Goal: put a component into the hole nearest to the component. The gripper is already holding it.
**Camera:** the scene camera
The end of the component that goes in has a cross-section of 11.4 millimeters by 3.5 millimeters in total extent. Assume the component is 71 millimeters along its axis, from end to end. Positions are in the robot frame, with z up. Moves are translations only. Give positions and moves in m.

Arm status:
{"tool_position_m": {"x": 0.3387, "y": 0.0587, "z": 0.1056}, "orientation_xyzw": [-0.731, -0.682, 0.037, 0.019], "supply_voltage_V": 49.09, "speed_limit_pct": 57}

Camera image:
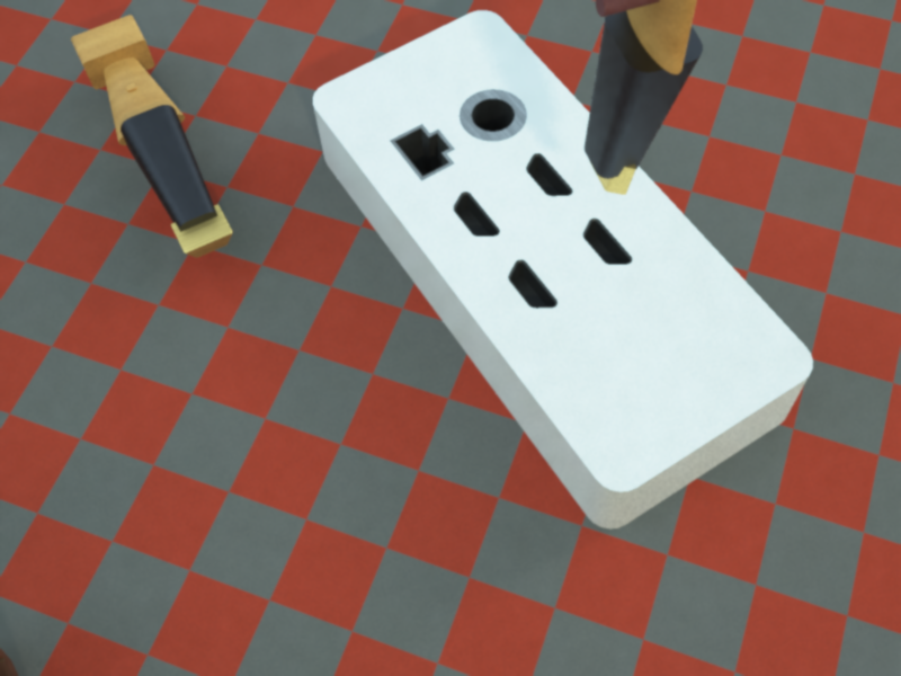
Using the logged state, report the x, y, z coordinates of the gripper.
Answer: {"x": 0.3387, "y": 0.0587, "z": 0.1056}
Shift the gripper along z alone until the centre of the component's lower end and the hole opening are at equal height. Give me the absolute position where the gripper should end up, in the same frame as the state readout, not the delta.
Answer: {"x": 0.3387, "y": 0.0587, "z": 0.0788}
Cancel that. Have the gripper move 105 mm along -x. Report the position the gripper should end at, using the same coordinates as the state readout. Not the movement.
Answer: {"x": 0.2337, "y": 0.0587, "z": 0.1056}
